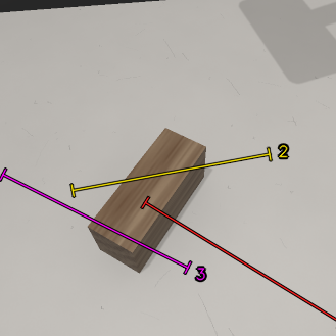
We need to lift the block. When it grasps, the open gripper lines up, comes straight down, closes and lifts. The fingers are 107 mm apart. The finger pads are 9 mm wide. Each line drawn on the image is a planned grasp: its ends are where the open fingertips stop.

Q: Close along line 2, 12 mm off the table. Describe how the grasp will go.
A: It's held firmly, and lifts cleanly.
